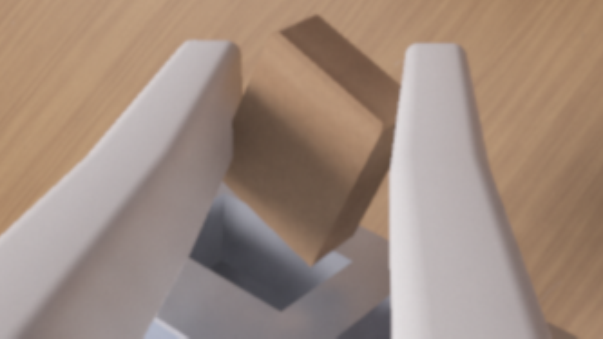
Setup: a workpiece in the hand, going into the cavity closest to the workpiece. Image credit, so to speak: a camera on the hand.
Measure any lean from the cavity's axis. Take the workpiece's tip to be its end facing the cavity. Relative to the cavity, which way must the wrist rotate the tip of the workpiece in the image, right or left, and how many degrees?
Right, 16 degrees
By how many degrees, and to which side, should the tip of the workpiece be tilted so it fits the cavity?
16° to the right
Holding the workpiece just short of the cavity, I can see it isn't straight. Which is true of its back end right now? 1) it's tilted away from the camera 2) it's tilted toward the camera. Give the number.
2
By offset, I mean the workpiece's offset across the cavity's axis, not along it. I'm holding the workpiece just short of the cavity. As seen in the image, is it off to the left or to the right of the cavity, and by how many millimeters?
To the right, 2.9 mm
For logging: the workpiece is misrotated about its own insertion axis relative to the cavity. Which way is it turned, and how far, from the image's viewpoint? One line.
counterclockwise 2 degrees
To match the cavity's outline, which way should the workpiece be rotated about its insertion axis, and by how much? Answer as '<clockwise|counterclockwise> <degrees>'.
clockwise 2
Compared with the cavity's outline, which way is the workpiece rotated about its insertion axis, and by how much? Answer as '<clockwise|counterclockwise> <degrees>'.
counterclockwise 2
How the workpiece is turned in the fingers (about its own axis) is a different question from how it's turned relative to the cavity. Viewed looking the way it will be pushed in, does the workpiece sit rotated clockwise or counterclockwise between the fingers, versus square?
clockwise
